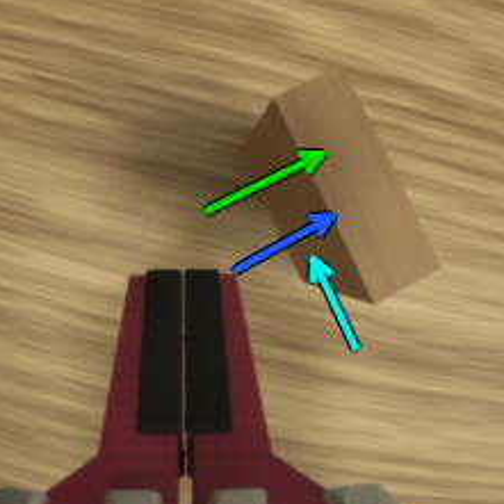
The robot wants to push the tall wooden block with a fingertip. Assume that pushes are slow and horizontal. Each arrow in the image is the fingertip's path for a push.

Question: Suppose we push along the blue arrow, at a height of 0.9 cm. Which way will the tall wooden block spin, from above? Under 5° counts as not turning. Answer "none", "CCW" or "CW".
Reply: CCW
